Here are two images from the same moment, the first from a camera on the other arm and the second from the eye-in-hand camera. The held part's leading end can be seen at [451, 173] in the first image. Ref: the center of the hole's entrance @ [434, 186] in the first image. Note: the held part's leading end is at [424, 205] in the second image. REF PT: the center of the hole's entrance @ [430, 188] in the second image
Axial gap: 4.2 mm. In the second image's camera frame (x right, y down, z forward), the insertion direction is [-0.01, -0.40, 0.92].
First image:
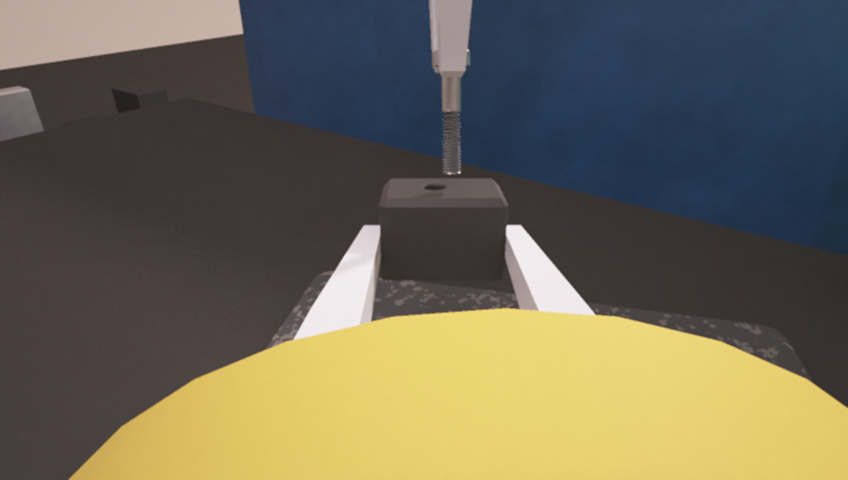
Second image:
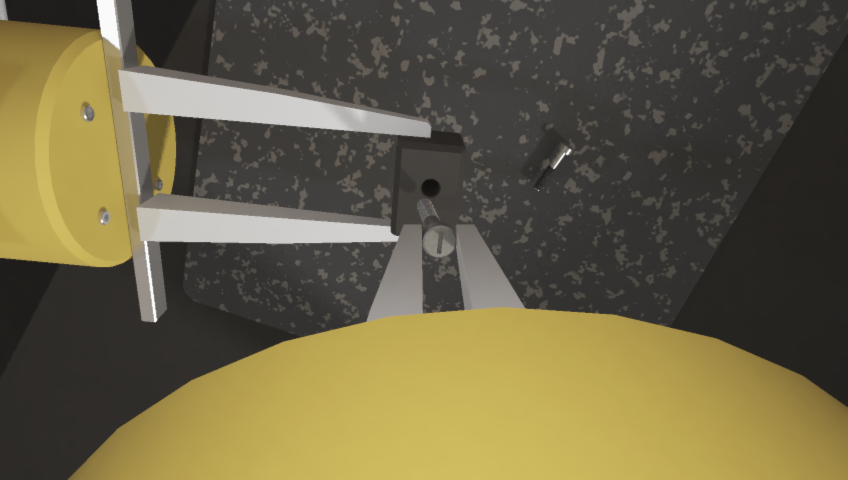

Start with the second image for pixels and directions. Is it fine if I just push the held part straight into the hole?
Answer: No. Swing the held part's back end 7.5 deg left, pivoting on its tip. Shift the held part 2.3 mm right and 4.3 mm to the near side. Then slide it straight in.
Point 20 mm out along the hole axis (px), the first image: [434, 111]
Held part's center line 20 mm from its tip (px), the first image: [451, 95]
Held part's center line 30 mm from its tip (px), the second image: [439, 241]
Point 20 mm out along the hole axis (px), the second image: [431, 209]
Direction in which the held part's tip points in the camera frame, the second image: [-0.14, -0.39, 0.91]
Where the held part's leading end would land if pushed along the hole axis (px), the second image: [424, 200]
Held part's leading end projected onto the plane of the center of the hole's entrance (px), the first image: [451, 188]
